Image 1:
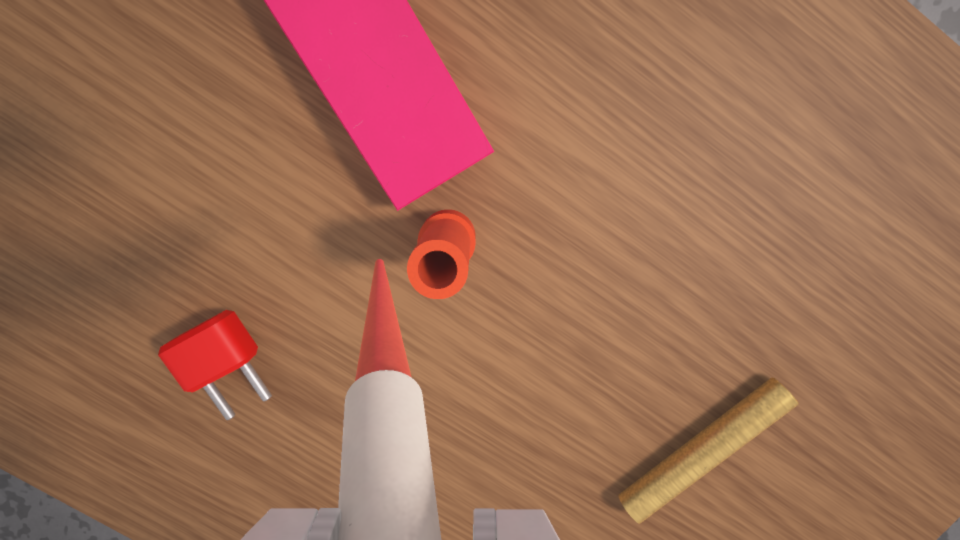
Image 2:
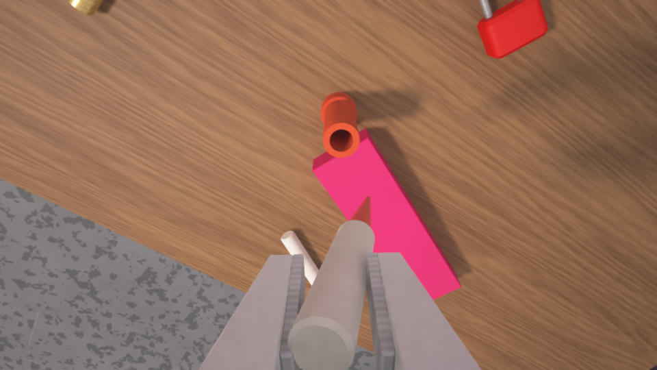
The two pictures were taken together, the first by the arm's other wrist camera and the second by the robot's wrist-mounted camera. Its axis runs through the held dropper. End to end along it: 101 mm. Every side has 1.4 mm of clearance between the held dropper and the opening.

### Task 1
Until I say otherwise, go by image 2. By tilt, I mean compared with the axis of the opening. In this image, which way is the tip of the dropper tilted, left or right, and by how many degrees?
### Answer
Right, 8.2 degrees
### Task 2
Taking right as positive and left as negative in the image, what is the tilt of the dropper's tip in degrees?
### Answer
8.2°
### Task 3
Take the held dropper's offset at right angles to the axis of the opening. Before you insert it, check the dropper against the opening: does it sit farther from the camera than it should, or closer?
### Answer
Farther
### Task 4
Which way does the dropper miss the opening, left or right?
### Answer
right
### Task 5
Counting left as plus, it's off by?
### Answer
-9 mm
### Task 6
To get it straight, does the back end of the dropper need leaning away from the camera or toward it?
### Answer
Away from the camera
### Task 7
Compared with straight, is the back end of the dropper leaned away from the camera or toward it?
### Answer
Toward the camera
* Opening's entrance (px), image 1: [437, 269]
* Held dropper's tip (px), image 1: [379, 262]
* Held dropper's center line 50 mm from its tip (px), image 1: [384, 409]
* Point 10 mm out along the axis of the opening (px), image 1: [435, 277]
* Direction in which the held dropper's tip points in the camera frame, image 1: [-0.18, -0.45, 0.88]
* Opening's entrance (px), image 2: [341, 140]
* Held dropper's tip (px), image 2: [368, 198]
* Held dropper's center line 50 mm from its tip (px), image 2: [354, 240]
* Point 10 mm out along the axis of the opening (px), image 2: [341, 147]
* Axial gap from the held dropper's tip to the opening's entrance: 0.042 m
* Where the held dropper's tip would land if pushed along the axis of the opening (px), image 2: [360, 160]
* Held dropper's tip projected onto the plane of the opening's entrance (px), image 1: [403, 233]
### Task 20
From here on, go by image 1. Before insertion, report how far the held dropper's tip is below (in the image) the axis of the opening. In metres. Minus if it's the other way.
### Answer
-0.011
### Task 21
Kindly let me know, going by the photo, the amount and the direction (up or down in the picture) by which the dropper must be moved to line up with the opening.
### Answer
Down, 11 mm
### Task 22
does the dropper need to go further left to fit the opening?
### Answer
no
